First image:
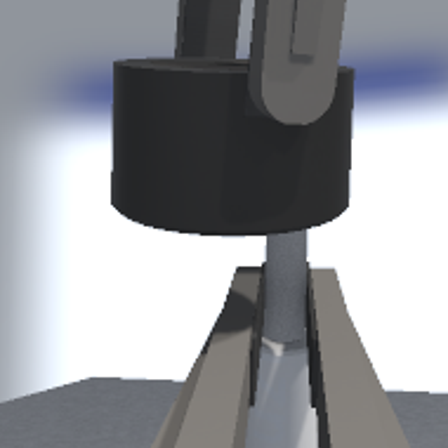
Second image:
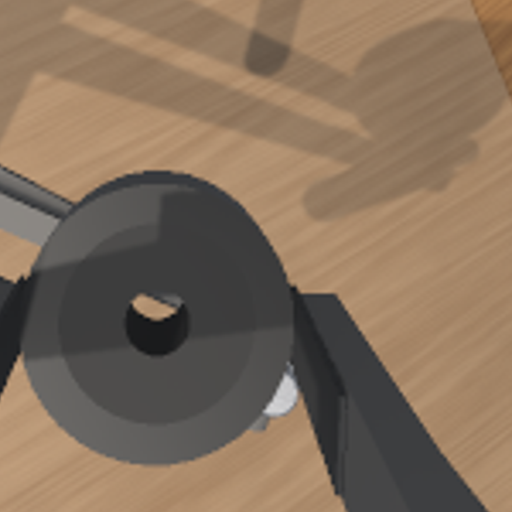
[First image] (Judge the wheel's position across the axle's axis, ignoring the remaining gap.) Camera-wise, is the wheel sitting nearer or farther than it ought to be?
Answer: nearer

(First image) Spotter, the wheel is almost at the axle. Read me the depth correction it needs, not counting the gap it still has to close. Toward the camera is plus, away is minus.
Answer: -22.5 mm

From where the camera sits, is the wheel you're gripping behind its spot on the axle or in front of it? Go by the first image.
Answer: In front

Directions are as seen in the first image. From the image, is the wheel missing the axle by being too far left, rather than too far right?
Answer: Yes

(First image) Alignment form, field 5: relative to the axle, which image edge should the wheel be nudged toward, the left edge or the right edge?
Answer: Right edge

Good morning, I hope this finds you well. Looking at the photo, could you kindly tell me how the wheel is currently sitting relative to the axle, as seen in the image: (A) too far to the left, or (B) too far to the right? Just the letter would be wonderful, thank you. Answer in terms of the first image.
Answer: A
